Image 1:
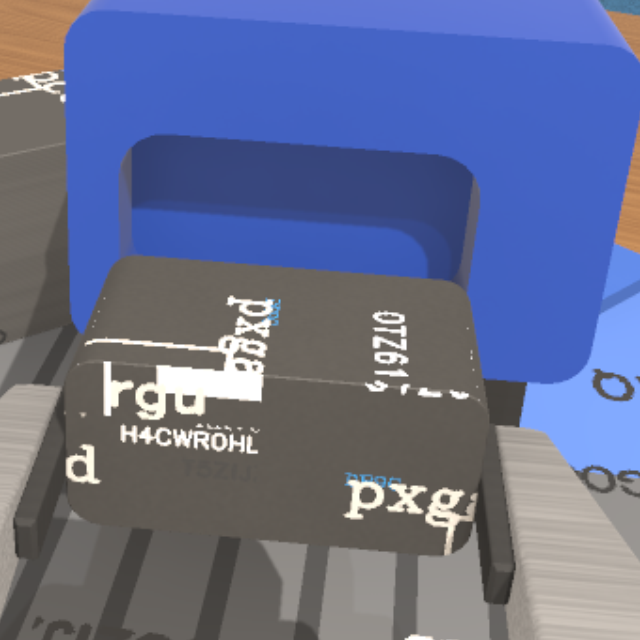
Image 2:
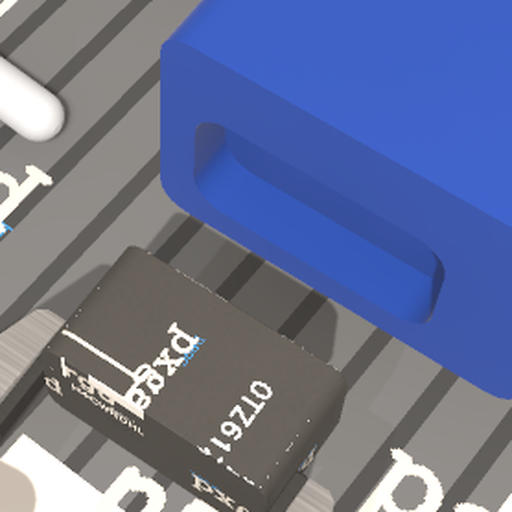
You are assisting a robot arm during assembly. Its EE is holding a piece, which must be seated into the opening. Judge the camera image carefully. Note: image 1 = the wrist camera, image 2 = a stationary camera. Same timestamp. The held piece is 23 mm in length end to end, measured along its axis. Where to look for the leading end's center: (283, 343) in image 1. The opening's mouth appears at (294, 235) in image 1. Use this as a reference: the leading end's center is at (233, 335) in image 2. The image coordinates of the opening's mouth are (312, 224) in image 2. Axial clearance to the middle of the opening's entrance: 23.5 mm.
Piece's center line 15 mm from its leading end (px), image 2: (179, 405)
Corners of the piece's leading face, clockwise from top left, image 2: (126, 238), (350, 376), (337, 430), (129, 298)
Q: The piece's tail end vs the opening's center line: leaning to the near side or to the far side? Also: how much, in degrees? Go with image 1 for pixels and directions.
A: 0°
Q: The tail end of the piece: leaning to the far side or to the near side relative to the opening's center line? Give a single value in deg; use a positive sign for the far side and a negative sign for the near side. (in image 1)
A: 0
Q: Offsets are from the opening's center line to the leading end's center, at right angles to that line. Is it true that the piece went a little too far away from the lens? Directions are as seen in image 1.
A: Yes
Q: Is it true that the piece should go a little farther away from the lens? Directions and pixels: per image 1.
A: No
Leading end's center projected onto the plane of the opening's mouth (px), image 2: (312, 232)
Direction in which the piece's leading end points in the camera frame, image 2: [0.58, -0.71, 0.40]
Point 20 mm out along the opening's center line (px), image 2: (245, 311)
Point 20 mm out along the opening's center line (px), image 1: (286, 309)
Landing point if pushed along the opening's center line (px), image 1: (294, 252)
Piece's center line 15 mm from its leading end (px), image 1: (275, 417)
